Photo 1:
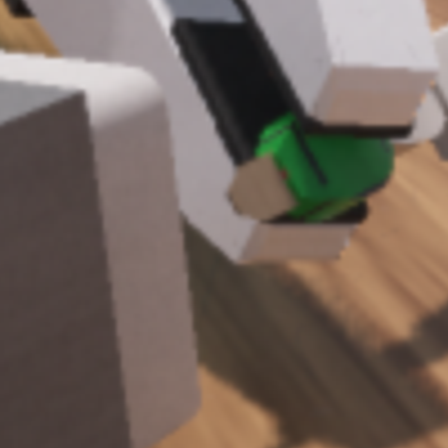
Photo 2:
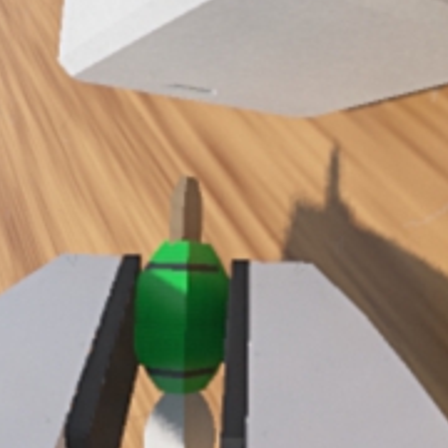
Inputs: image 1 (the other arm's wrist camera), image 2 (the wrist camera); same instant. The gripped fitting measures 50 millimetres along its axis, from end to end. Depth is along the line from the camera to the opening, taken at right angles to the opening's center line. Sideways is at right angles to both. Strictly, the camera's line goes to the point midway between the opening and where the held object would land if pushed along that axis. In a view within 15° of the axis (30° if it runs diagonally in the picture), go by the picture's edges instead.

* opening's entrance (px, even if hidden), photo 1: (143, 209)
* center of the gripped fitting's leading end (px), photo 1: (233, 204)
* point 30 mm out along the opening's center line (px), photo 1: (319, 123)
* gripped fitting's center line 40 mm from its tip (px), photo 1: (439, 97)
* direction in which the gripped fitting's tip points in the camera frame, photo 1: [-0.57, 0.27, -0.78]
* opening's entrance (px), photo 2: (190, 89)
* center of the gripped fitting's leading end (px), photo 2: (190, 176)
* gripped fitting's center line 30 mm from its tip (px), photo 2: (181, 426)
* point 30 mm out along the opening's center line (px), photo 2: (180, 349)
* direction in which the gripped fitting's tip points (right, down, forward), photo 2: [0.03, -0.98, 0.20]
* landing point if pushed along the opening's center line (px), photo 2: (193, 97)
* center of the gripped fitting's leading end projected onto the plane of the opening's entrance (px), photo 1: (171, 236)
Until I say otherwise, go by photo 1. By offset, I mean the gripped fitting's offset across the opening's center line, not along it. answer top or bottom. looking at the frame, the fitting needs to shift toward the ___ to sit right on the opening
top
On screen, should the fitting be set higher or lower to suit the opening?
higher
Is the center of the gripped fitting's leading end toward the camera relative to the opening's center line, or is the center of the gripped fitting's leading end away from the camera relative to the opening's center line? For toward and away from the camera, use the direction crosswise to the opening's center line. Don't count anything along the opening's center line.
toward
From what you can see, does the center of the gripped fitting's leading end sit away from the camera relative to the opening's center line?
no
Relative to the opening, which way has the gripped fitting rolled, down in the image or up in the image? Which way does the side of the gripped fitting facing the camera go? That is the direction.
up
